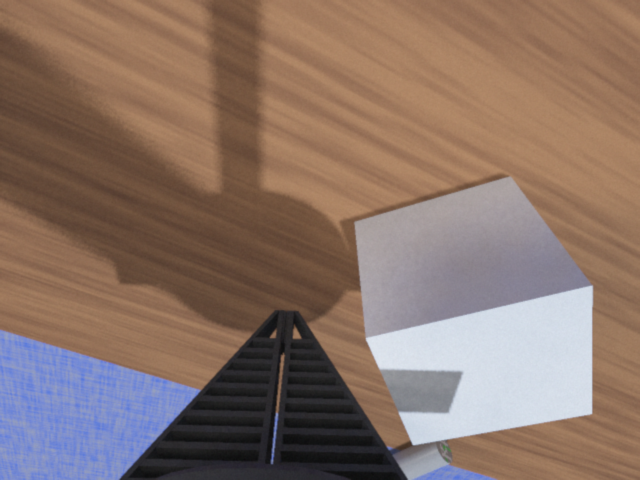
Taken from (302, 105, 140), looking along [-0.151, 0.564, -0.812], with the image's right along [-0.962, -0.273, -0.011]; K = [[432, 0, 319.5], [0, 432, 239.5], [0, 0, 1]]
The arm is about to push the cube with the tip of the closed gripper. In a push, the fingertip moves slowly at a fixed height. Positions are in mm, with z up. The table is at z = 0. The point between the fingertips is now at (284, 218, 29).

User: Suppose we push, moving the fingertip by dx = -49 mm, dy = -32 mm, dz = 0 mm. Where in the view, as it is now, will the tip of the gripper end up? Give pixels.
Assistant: (450, 282)

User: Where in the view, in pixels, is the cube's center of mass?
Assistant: (462, 309)

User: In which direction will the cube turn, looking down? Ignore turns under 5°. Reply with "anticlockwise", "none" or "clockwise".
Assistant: clockwise

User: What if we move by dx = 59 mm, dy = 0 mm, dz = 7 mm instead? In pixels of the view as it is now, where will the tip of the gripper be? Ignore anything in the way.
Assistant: (112, 296)

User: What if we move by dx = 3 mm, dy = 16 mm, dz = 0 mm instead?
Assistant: (269, 344)

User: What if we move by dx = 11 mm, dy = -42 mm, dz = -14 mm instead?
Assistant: (286, 194)

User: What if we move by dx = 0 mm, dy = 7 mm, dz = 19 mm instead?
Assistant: (277, 372)

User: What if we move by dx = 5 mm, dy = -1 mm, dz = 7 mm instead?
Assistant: (271, 328)

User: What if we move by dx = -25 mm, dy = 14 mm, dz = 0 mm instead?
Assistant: (341, 353)

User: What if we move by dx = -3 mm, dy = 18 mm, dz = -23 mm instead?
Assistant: (287, 306)
